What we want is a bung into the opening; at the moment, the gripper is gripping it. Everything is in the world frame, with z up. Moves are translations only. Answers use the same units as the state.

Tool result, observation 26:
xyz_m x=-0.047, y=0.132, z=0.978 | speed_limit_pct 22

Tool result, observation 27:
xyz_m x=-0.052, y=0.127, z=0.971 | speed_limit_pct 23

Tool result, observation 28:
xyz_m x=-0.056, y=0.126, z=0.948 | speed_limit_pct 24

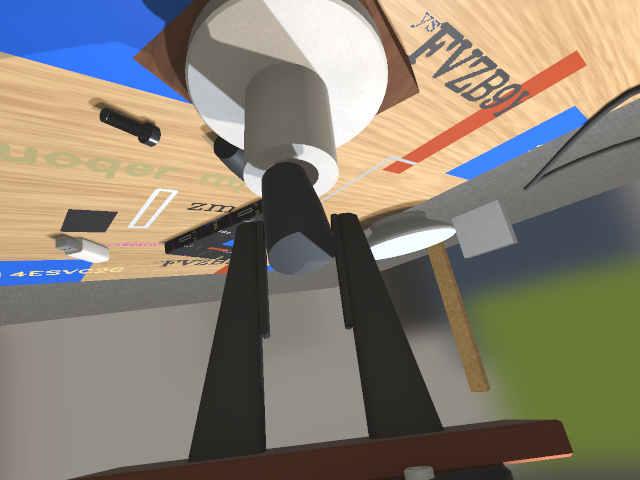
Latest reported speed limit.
24%
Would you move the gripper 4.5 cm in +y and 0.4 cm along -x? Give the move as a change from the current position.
x=-0.004, y=0.045, z=0.000
